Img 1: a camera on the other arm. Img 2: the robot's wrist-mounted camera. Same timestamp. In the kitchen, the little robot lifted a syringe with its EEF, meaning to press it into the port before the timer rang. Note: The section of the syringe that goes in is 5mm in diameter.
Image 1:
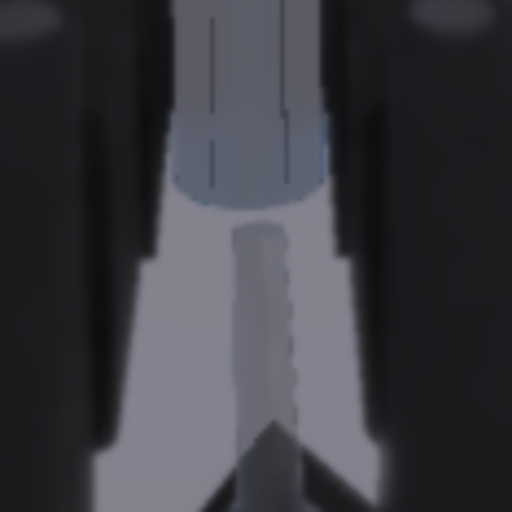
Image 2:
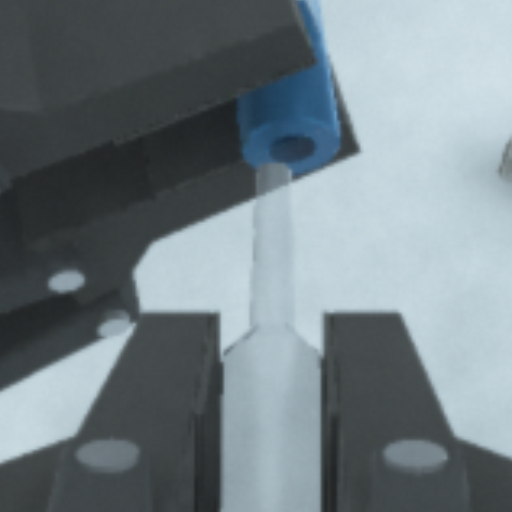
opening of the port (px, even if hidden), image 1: (249, 180)
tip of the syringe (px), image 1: (259, 230)
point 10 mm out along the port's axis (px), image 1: (251, 305)
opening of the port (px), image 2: (291, 149)
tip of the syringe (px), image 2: (274, 171)
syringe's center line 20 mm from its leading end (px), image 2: (272, 328)
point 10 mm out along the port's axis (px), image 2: (300, 221)
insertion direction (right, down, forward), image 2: [-0.11, -0.83, 0.55]
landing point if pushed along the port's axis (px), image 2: (271, 151)
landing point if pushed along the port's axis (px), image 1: (258, 192)
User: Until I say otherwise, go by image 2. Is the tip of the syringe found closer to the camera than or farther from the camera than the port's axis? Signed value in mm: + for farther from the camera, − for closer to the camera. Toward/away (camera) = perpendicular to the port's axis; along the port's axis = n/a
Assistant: -0.1
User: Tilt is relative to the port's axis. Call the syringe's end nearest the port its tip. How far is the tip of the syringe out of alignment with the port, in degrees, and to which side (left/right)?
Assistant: 6 degrees, right
